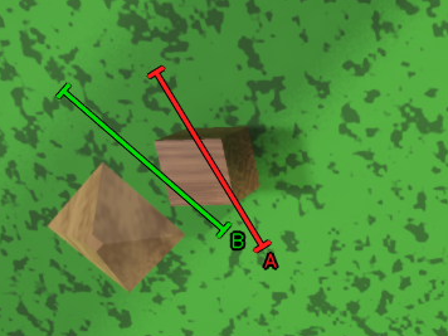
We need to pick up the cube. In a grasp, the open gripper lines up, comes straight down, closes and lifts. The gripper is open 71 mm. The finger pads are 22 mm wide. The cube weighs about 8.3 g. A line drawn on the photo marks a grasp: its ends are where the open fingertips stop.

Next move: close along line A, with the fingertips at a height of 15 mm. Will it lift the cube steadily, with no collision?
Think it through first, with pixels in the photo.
Open fingertips: [156, 72] and [262, 246]
Way in: clear.
The fingers overlap it by 9 mm from their tips.
Width at the pads: 30 mm
Once gripped, the pads press on it head-on.
Weight: about 8.3 g
Center of mass: [210, 165], 2 mm horizontally from the middle of where it's gripped
The pads can hold that.
Answer: Yes
